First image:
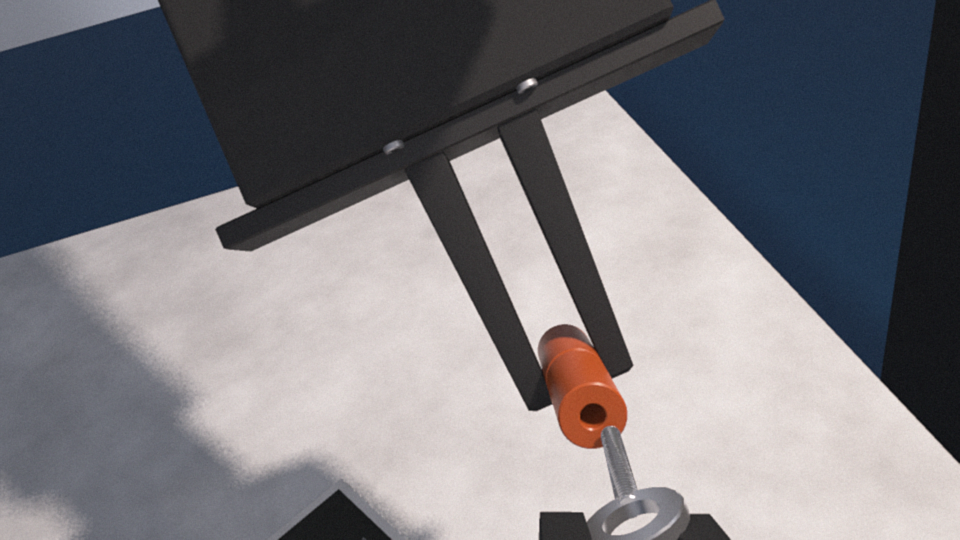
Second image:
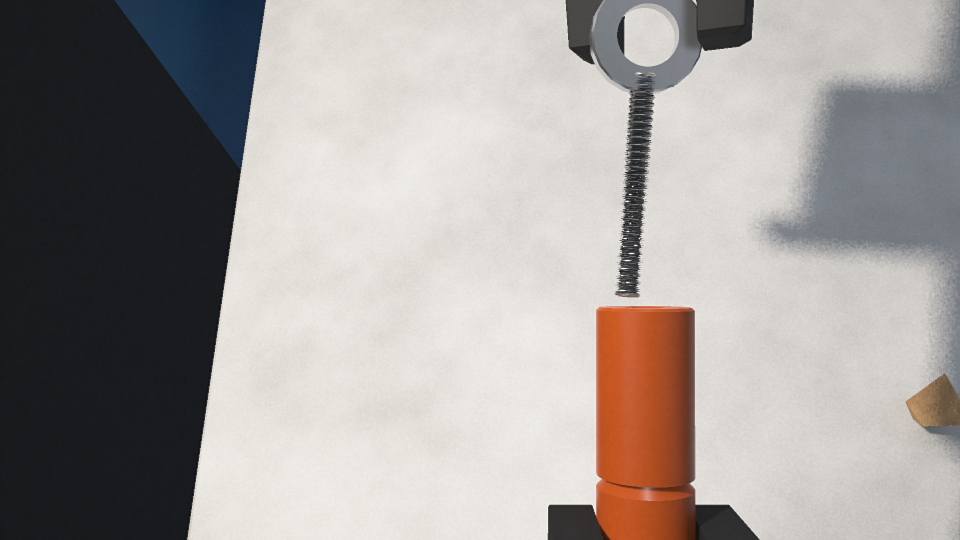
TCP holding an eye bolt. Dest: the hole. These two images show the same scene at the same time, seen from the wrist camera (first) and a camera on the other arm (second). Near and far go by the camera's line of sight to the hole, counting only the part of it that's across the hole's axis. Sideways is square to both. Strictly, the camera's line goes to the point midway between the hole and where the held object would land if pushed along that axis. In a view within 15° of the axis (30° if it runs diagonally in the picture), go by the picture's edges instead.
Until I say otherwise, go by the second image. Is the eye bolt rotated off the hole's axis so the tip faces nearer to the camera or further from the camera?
Further
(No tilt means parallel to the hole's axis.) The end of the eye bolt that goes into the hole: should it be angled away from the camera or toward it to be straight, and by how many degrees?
Toward the camera, 2.7°
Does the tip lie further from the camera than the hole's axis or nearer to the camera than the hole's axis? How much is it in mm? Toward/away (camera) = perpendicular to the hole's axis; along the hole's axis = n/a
3.9 mm further
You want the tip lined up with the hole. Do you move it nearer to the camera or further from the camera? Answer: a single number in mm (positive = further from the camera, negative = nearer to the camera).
-3.9
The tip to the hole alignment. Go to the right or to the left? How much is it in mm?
2.5 mm right
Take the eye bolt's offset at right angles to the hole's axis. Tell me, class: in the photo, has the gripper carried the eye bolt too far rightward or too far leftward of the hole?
It has carried it too far leftward.
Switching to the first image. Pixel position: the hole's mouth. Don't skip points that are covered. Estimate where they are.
(592, 416)
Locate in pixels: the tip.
(610, 434)
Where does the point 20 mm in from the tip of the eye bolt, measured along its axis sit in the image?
(621, 475)
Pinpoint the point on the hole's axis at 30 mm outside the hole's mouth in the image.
(621, 482)
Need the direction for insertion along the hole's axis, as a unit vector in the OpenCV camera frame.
[-0.01, -0.17, 0.99]
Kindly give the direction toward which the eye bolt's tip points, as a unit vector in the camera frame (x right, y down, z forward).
[0.07, -0.14, 0.99]
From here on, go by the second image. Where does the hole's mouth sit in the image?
(644, 307)
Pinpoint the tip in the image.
(627, 296)
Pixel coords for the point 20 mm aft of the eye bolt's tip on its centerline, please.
(637, 161)
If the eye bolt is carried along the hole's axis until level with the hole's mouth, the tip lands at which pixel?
(627, 306)
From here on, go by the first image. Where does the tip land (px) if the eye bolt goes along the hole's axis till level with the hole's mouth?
(609, 432)
